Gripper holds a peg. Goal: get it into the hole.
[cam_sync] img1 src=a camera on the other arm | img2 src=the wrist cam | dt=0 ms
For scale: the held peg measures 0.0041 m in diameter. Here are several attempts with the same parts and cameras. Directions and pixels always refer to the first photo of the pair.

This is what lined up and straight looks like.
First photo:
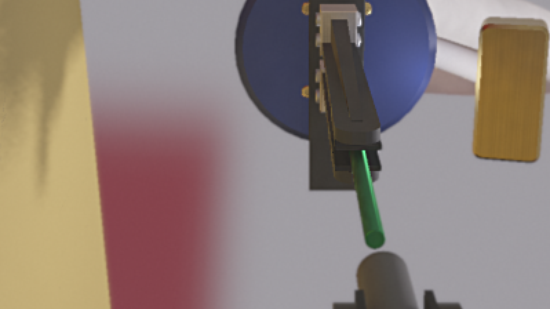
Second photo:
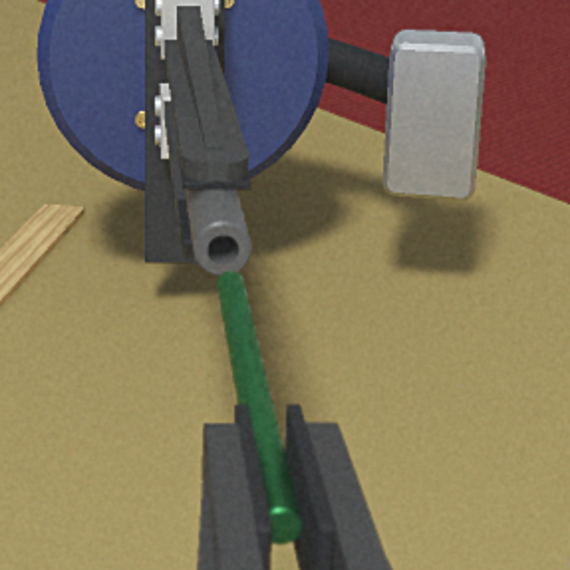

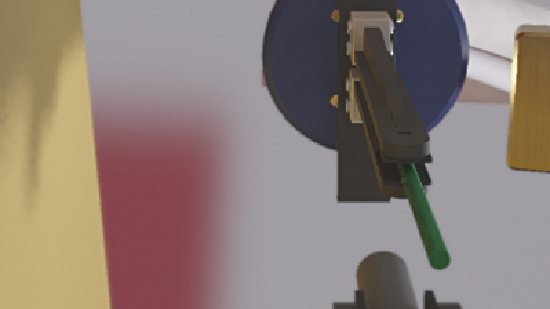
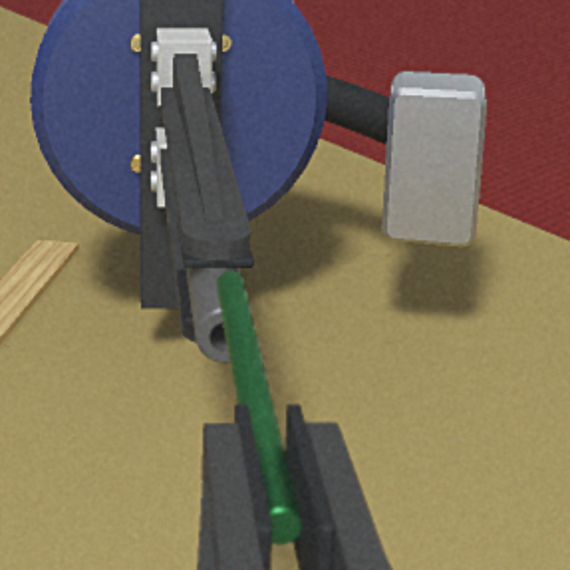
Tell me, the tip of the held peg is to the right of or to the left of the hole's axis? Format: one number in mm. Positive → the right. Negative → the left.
10.4
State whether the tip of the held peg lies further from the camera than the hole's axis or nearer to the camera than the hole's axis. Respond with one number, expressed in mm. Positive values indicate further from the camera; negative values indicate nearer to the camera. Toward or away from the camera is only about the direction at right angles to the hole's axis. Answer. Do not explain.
3.1
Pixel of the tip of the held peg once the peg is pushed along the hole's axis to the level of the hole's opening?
(444, 273)

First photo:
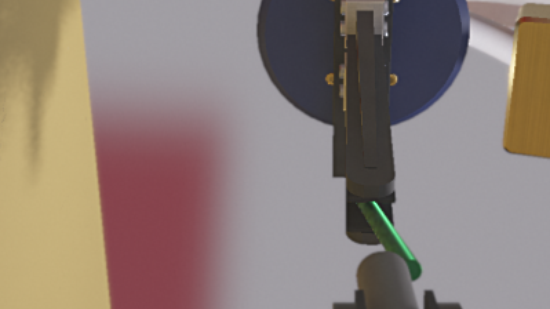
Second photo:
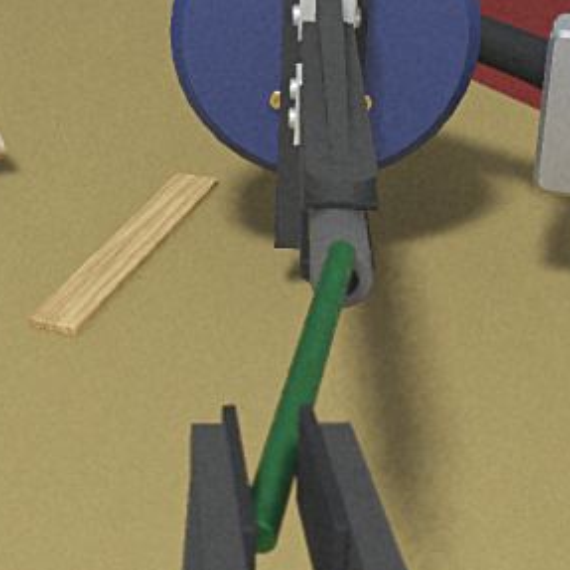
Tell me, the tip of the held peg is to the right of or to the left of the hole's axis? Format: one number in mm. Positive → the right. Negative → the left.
5.1
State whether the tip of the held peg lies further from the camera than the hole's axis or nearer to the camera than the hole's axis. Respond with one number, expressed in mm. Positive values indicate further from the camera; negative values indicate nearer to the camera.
1.6
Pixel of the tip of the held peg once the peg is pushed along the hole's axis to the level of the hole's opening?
(412, 275)

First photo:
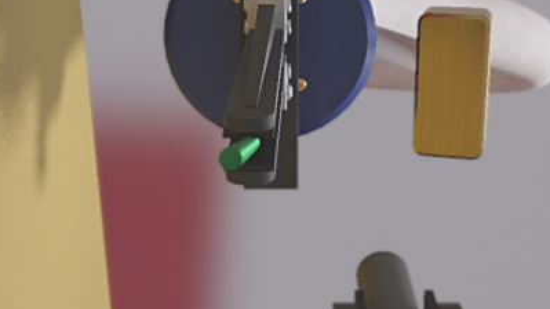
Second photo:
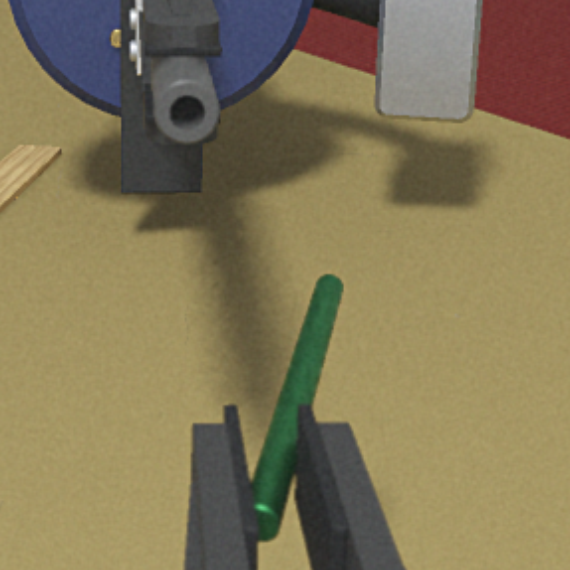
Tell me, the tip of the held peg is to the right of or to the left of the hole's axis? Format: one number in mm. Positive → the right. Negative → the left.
-25.4
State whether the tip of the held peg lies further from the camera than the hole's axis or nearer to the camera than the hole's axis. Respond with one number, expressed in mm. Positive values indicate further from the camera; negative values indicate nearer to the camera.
-21.4
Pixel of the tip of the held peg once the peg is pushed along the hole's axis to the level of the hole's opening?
(230, 160)
